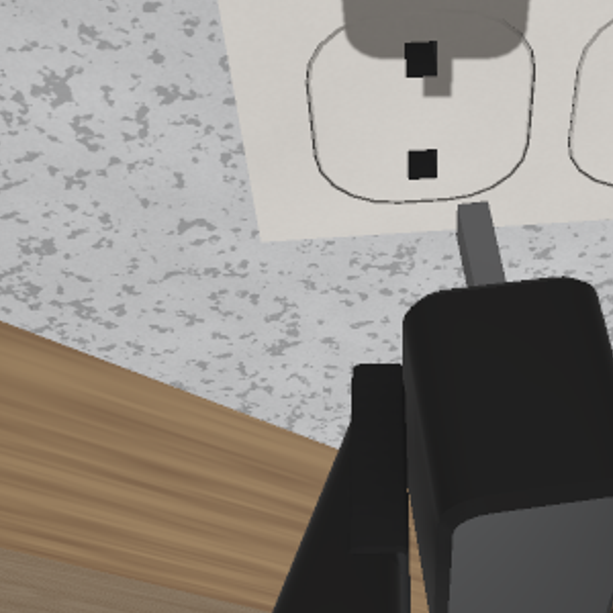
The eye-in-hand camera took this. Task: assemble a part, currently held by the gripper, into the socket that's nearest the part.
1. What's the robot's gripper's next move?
Swing the part's back end 4.0° left, pivoting on its tip. Move the part 0.0040 m left and 0.0034 m closer to the camera. Then push it straight in.
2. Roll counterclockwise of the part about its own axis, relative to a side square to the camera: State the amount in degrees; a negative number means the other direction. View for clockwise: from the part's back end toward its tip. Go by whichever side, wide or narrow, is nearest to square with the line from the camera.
-9.1
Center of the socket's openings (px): (421, 114)
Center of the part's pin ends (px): (468, 265)
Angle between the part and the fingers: 25.2°
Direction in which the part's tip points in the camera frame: [-0.17, -0.84, 0.51]
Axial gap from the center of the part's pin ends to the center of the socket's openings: 0.0251 m
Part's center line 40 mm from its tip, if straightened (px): (500, 530)
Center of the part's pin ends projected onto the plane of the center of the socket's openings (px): (451, 127)
